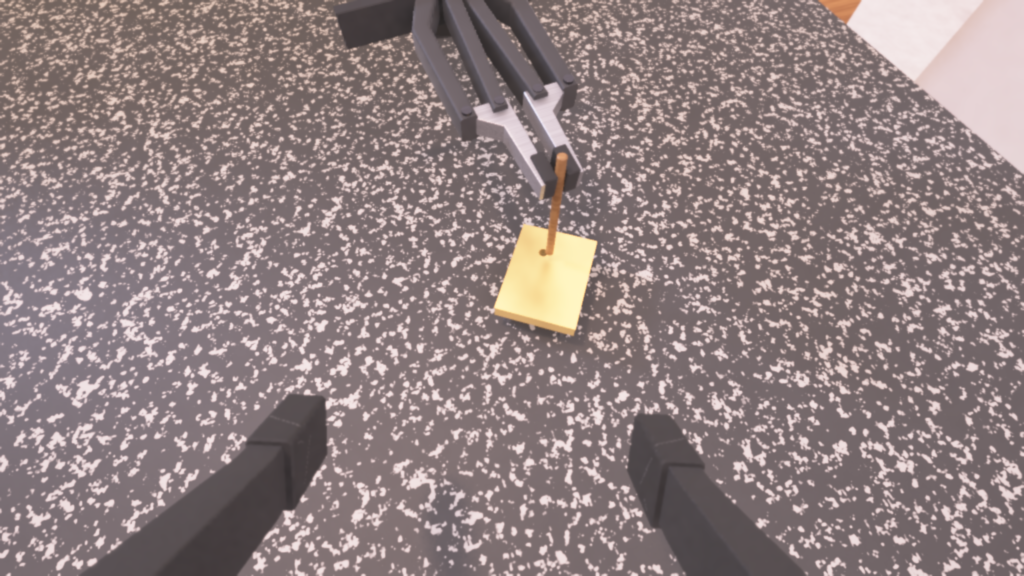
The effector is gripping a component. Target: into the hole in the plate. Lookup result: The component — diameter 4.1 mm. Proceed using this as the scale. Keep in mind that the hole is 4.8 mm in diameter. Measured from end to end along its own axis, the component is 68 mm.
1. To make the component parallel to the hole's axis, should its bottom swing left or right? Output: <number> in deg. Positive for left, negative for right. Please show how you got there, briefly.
Bottom at (549, 252)
50 mm back along its center line: (558, 186)
If it were straight, that would be at (559, 186)
The difference has a component of 0.8 px left
At about 2.38 px/mm, that's 0.8 / 2.38 = 0.3 mm
Its back end leans asin(0.3 / 50) = 0° that way
Final answer: 0
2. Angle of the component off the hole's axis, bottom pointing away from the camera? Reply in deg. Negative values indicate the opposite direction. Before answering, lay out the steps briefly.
Bottom at (549, 252)
50 mm back along its center line: (558, 186)
If it were straight, that would be at (559, 186)
The difference has a component of 0.2 px towards the camera
At about 1.8 px/mm, that's 0.2 / 1.8 = 0.1 mm
Its back end leans asin(0.1 / 50) = 0° that way
Final answer: 0
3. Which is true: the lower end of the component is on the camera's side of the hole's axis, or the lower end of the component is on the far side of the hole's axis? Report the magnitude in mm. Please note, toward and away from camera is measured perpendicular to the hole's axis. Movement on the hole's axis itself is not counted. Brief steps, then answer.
Bottom at (549, 252), hole at (543, 252)
Gap along the axis ≈ 4.8 mm
Pushed straight in, it lands at (548, 257)
Its miss has a component of 4.6 px towards the camera
Scale that way ≈ 1.59 px/mm
Offset = 4.6 / 1.59 = 2.9 mm
Final answer: camera's side, 2.9 mm
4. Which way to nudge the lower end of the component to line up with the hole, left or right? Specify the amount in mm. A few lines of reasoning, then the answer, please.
Bottom at (549, 252), hole at (543, 252)
Gap along the axis ≈ 4.8 mm
Pushed straight in, it lands at (548, 257)
Its miss has a component of 6.2 px right
Scale that way ≈ 1.92 px/mm
Offset = 6.2 / 1.92 = 3.2 mm
Final answer: left, 3.2 mm
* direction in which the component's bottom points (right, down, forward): [0.00, 0.50, 0.87]
